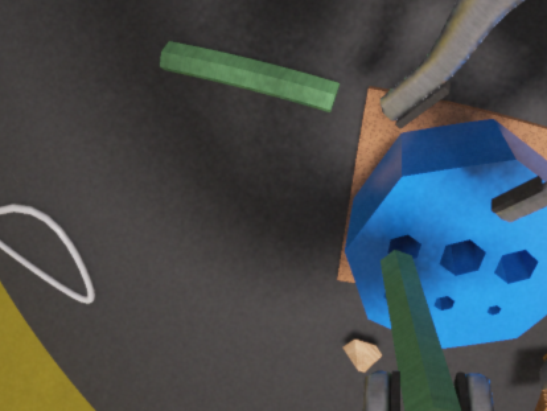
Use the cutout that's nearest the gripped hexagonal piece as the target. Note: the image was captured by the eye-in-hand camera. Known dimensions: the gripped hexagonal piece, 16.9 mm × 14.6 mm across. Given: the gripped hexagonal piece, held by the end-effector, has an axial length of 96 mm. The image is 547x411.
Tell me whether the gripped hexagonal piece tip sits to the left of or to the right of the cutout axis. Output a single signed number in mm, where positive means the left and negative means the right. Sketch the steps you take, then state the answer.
Tip at (397, 266), cutout at (404, 248)
Gap along the axis ≈ 12.1 mm
Pushed straight in, it lands at (397, 249)
Its miss has a component of 7.1 px to the left
Scale that way ≈ 2.08 px/mm
Offset = 7.1 / 2.08 = 3.4 mm
So: 3.4

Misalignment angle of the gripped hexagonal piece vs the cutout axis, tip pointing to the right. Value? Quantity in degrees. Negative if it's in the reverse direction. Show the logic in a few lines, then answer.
Tip at (397, 266)
50 mm back along its center line: (412, 329)
If it were straight, that would be at (396, 354)
The difference has a component of 16.1 px to the right
At about 2.76 px/mm, that's 16.1 / 2.76 = 5.8 mm
Its rear end leans asin(5.8 / 50) = 7° that way, so its tip points to the left
So: -7

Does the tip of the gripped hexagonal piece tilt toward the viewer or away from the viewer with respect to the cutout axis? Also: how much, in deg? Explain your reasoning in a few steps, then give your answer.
If it were straight, the gripped hexagonal piece would be seen about 41° from end-on
It's seen about 28° from end-on
Its rear end leans 41 - 28 = 13° toward the viewer, so its tip points away from the viewer
So: away, 13°

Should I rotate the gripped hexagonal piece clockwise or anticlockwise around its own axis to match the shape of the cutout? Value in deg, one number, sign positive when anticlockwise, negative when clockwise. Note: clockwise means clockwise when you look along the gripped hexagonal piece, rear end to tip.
-18
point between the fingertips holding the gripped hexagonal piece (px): (427, 376)
